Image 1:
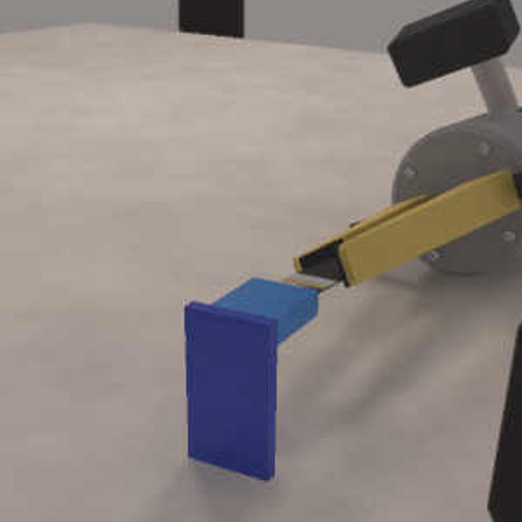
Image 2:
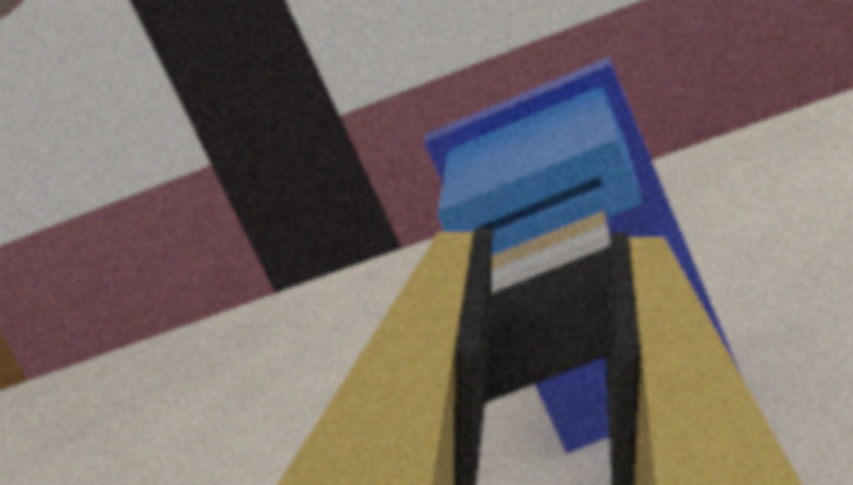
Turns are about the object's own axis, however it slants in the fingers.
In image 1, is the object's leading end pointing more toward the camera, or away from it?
Toward

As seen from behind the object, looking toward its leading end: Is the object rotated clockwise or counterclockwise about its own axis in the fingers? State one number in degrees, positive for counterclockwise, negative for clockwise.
24.3

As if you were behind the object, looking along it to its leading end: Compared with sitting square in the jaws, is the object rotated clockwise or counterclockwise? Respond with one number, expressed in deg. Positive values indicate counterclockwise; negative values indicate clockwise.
24.3
